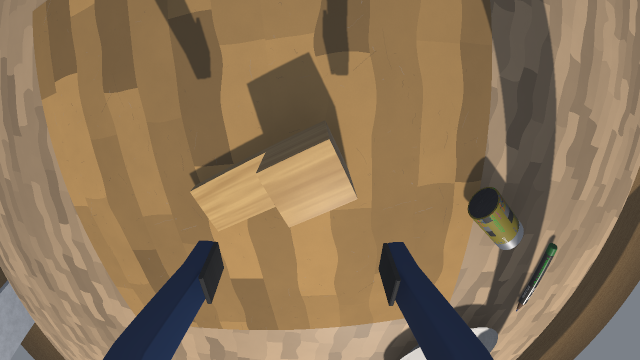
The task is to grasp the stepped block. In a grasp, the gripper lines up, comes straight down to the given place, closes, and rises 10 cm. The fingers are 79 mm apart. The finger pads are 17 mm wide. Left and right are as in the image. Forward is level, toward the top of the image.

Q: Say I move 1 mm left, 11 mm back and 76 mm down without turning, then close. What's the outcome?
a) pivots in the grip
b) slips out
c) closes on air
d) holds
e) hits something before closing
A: b
